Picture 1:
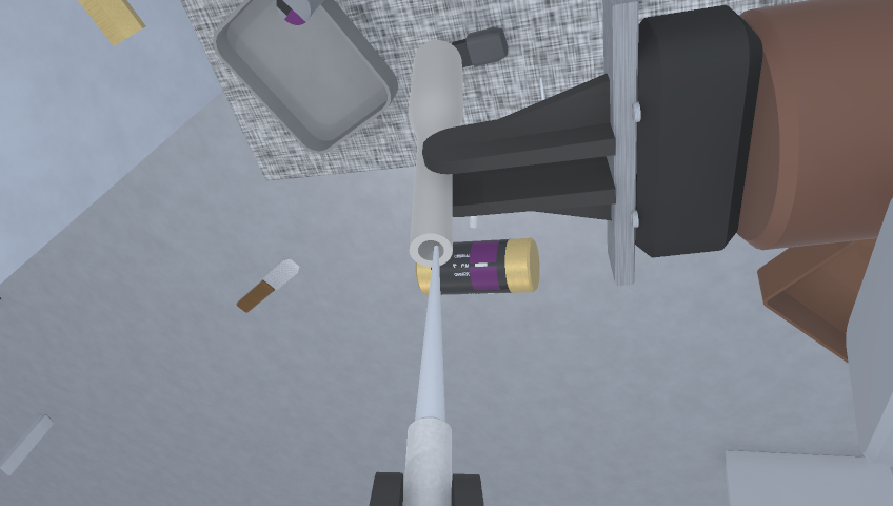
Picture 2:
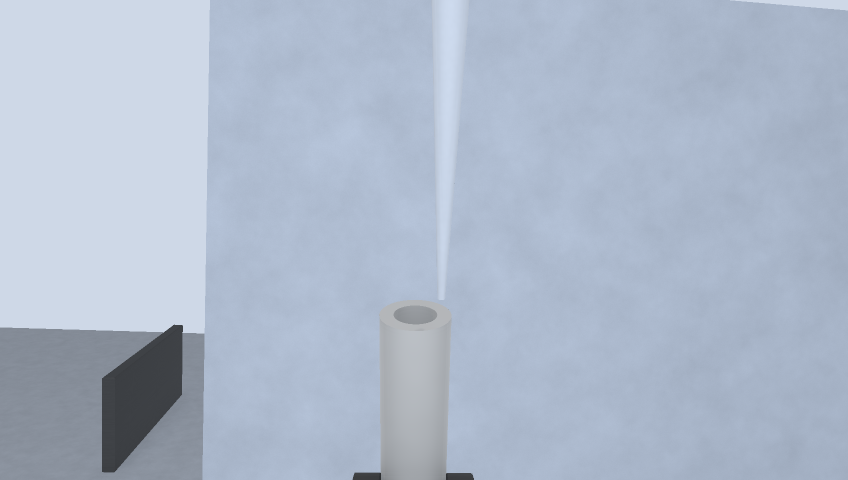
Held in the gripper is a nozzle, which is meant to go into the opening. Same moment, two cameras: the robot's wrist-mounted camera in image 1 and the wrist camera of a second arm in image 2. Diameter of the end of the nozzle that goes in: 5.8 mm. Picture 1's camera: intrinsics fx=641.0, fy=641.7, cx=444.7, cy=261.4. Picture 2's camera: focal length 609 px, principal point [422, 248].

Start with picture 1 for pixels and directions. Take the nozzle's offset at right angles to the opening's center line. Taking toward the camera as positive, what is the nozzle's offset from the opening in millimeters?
4 mm
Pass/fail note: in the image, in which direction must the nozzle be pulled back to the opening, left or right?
Left
